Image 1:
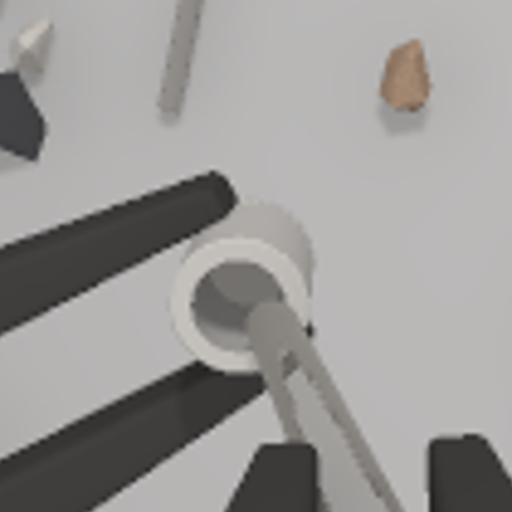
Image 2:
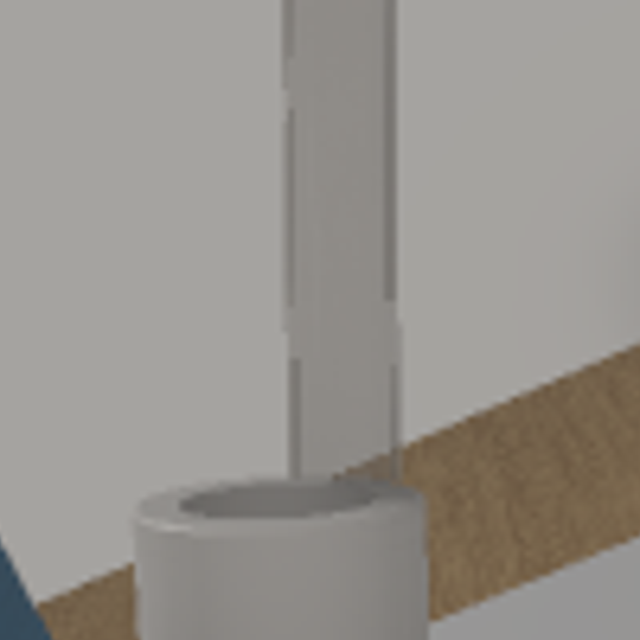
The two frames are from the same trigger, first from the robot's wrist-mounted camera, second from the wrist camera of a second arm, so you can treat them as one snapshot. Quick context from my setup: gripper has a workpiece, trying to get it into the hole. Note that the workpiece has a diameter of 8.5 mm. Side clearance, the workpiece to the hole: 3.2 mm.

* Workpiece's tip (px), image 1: (272, 326)
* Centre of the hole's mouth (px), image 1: (238, 307)
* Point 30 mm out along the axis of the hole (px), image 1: (224, 361)
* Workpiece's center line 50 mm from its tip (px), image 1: (311, 411)
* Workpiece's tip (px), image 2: (343, 479)
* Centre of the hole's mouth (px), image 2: (278, 500)
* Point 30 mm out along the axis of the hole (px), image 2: (258, 87)
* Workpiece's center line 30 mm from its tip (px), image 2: (339, 79)
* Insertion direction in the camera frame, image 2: [0.05, 0.97, 0.25]
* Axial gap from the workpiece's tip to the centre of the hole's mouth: 0.8 mm
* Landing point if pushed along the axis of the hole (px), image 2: (344, 489)
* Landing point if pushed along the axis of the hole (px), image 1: (272, 325)
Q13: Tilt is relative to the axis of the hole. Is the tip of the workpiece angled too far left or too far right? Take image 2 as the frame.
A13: Too far left
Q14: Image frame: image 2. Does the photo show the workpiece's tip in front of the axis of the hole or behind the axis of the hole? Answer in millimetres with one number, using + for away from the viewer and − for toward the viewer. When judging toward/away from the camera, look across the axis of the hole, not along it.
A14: 3.3
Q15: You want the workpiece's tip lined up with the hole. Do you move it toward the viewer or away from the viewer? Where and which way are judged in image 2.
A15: Toward
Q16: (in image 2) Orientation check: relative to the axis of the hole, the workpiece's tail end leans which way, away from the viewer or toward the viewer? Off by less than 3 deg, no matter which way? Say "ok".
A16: Away
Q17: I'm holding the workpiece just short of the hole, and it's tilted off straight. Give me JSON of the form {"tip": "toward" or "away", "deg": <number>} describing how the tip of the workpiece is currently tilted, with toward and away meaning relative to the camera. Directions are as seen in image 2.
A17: {"tip": "toward", "deg": 9}
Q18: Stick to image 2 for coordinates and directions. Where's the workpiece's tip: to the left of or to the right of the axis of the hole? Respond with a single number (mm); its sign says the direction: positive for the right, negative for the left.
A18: 5.1
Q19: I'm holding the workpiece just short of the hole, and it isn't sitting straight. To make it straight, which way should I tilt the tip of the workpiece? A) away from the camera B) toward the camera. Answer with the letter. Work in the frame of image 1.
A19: B
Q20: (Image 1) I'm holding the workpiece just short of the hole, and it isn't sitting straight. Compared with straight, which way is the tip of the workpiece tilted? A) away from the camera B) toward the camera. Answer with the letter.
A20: A
